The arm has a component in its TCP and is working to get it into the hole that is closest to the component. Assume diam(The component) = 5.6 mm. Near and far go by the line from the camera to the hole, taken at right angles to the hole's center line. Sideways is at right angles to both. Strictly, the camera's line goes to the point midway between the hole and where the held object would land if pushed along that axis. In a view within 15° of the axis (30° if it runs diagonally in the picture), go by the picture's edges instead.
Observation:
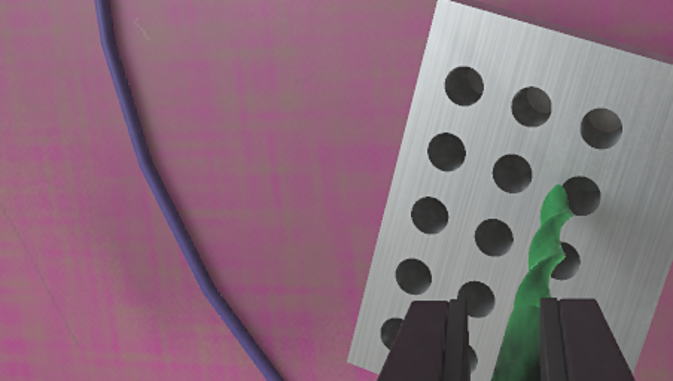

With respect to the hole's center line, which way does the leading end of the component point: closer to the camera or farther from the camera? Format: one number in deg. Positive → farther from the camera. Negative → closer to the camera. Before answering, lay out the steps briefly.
If it were straight, the component would be seen about 17° from end-on
It's seen about 26° from end-on
Its back end leans 26 - 17 = 9° farther from the camera, so its leading end points closer to the camera
So: -9
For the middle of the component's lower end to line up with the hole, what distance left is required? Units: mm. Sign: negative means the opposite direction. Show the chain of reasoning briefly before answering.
Leading end at (560, 198), hole at (580, 196)
Gap along the axis ≈ 2.9 mm
Pushed straight in, it lands at (562, 194)
Its miss has a component of 17.1 px left
Scale that way ≈ 5.57 px/mm
Offset = 17.1 / 5.57 = 3.1 mm
So: -3.1
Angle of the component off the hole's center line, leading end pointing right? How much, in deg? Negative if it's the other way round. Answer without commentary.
-5
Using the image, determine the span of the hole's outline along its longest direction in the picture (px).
42 px
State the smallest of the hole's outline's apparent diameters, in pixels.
39 px
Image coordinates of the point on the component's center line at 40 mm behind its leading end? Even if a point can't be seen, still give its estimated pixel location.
(528, 331)
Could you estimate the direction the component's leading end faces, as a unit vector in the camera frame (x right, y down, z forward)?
[0.20, -0.30, 0.93]
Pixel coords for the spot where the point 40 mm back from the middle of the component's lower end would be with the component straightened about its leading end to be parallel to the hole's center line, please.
(520, 284)
